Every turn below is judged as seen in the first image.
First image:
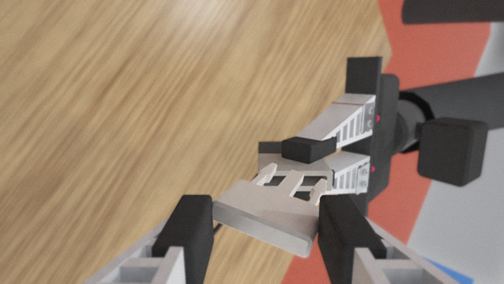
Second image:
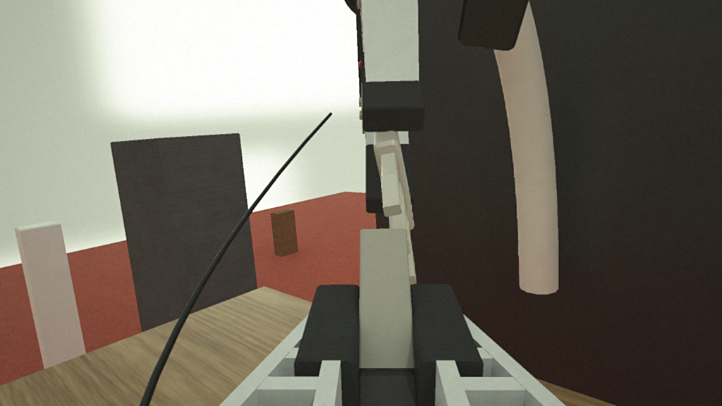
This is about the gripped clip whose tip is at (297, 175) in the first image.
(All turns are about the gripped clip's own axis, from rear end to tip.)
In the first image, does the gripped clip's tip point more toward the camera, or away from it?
Away
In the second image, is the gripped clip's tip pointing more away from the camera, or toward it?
Toward
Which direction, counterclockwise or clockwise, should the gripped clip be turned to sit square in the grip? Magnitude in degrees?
Counterclockwise, 11°
